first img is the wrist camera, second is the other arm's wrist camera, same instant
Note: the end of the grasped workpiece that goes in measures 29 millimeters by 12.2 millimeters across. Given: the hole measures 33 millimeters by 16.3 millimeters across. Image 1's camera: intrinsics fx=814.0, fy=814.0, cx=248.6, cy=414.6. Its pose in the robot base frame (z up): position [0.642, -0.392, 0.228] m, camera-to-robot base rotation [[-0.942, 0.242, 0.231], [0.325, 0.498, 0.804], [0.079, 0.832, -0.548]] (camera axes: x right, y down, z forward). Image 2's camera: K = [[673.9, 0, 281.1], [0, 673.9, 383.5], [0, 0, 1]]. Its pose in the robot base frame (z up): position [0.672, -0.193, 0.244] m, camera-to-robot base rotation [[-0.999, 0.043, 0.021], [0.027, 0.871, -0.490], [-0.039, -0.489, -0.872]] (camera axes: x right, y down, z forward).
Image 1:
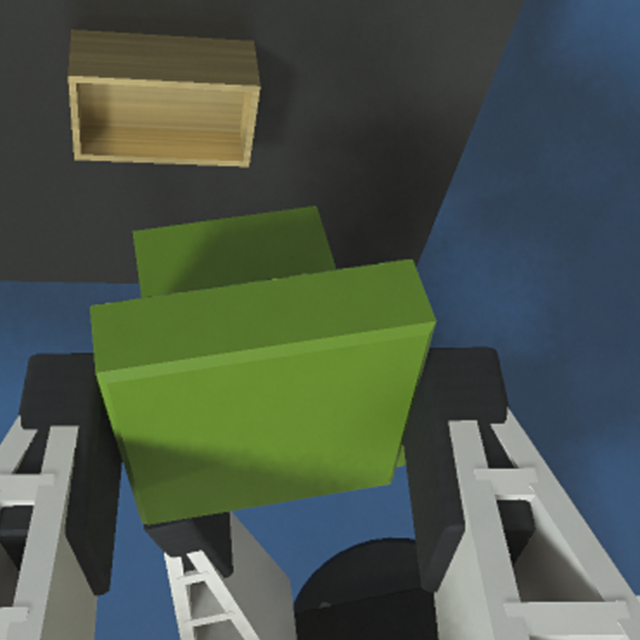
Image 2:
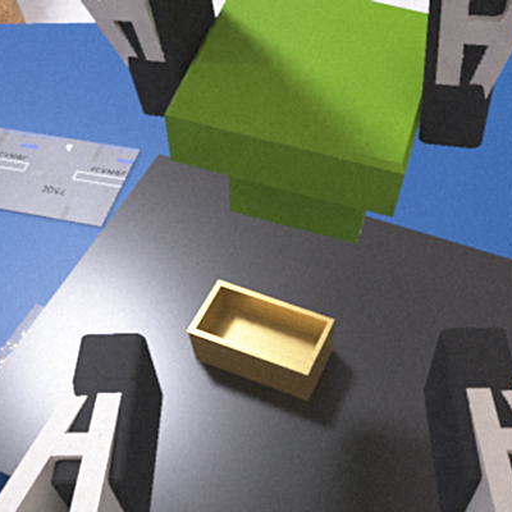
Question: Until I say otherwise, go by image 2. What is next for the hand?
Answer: Swing the grasped workpiece's rear end 5° to the left and 3° away from the viewer, pivoting on its leading end. Twist it 8° clockwise, as seen from its rear end. Shift the grasped workpiece 12 mm to the left and 3 mm toward the viewer. Then guide it straight in.
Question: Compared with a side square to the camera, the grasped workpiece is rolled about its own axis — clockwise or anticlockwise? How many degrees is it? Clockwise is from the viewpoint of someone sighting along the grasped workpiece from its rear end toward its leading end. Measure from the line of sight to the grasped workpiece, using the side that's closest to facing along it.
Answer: Clockwise, 11°
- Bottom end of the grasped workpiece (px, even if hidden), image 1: [226, 243]
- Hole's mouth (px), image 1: [164, 124]
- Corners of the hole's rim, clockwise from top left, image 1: [75, 82], [252, 92], [243, 161], [80, 154]
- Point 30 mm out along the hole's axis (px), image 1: [168, 232]
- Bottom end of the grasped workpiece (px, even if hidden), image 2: [300, 209]
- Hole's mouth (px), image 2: [261, 325]
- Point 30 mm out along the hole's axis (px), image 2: [252, 253]
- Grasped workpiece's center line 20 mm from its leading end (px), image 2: [307, 140]
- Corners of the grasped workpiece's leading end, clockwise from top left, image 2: [248, 177], [365, 206], [353, 243], [234, 211]
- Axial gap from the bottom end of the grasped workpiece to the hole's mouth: 40 mm
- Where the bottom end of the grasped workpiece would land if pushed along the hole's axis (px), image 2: [302, 313]
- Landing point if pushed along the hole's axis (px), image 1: [212, 90]
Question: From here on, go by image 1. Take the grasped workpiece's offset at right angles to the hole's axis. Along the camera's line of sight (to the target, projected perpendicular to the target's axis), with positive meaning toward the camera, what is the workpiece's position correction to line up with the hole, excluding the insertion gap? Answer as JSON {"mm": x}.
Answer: {"mm": -7}
